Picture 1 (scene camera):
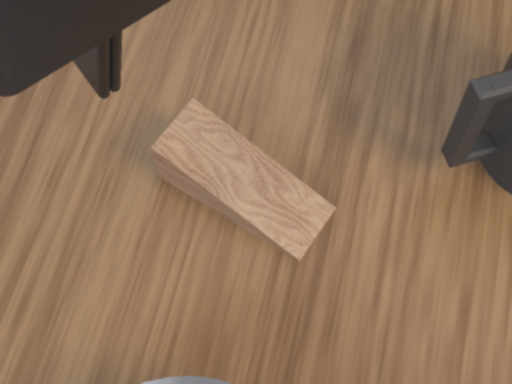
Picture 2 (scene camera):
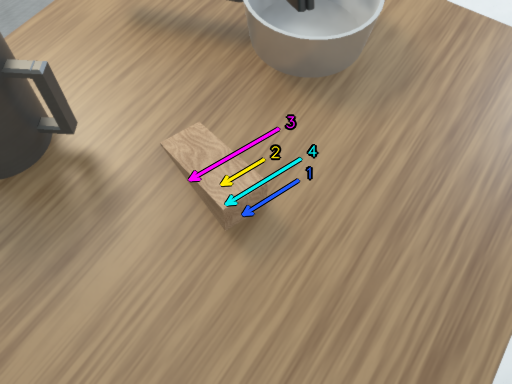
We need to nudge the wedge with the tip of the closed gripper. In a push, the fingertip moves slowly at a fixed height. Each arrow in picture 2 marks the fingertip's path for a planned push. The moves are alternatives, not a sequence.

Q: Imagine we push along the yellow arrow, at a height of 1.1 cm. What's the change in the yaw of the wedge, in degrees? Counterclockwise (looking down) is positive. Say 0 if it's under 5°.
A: -17

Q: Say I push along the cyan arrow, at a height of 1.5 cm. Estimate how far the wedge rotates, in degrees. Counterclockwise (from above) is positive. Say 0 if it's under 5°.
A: -31

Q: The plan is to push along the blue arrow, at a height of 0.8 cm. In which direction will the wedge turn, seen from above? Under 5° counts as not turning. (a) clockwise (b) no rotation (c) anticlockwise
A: a
